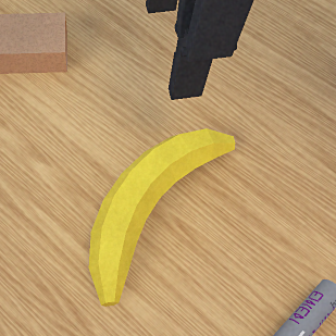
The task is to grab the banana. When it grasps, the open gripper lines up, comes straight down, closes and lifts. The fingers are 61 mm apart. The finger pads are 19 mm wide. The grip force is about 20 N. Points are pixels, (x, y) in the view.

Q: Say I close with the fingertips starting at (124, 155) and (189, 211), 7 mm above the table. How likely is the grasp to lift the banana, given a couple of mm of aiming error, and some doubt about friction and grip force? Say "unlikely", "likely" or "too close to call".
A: likely
